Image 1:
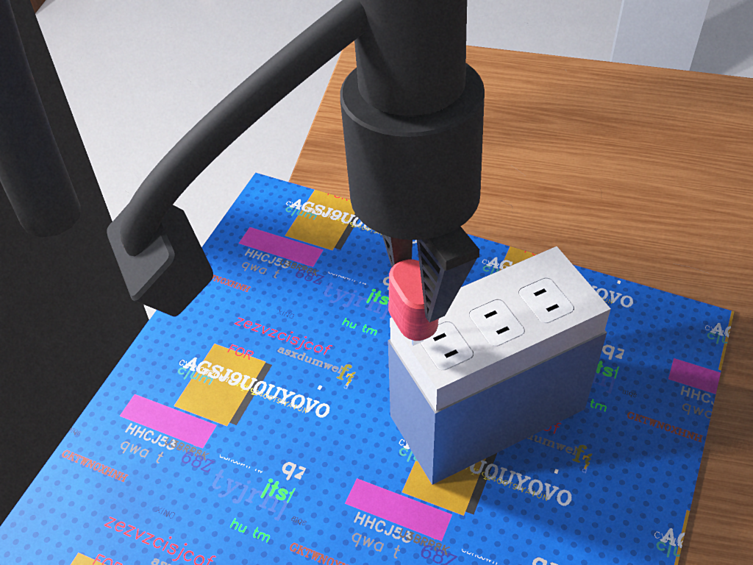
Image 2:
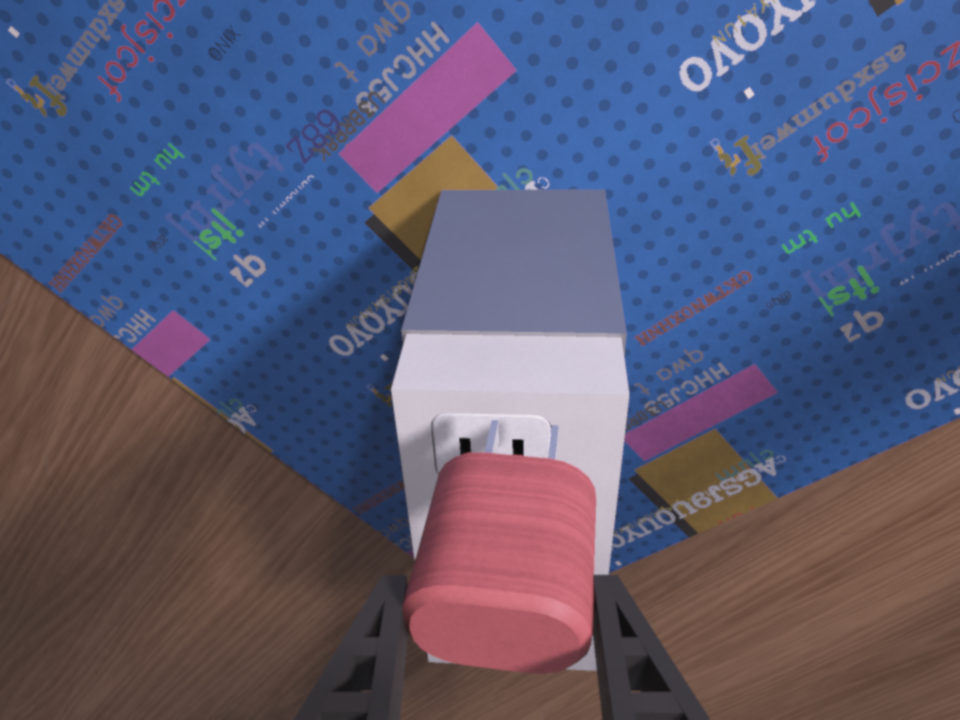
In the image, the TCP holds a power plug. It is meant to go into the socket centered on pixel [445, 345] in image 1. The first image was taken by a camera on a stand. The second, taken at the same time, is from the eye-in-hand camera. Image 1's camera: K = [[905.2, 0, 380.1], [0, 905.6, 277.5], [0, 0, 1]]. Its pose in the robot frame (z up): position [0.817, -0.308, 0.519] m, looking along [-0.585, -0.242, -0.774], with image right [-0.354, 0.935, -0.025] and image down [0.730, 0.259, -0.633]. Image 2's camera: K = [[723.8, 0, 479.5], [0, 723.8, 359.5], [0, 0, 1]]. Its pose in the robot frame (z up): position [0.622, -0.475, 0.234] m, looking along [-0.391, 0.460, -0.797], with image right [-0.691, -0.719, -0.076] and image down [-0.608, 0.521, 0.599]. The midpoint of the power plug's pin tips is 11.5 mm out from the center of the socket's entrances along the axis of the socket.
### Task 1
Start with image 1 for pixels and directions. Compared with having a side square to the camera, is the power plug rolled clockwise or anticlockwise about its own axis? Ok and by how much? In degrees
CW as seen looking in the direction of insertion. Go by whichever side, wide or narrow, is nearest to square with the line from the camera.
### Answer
31.1 degrees anticlockwise
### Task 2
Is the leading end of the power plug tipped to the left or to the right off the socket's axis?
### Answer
Left
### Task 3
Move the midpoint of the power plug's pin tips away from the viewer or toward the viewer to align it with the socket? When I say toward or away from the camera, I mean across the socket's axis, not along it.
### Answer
Away
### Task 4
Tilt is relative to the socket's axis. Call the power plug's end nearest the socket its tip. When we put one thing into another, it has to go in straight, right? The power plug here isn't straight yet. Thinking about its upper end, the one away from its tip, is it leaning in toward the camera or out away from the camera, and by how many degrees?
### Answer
In toward the camera, 3.8 degrees.
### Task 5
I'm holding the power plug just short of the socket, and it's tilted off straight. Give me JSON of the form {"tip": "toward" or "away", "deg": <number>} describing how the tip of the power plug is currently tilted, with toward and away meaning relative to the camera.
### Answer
{"tip": "away", "deg": 3.8}
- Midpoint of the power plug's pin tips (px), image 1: (412, 334)
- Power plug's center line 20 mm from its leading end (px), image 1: (413, 313)
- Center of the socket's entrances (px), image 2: (491, 450)
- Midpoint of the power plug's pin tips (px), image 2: (524, 432)
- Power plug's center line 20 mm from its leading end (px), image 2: (514, 502)
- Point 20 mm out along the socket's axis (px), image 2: (485, 513)
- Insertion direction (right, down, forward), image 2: [0.08, -0.60, 0.80]
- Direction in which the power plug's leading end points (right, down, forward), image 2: [0.15, -0.59, 0.79]
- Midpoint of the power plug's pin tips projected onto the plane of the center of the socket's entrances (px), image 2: (526, 398)
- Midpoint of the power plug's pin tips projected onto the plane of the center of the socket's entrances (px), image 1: (411, 346)
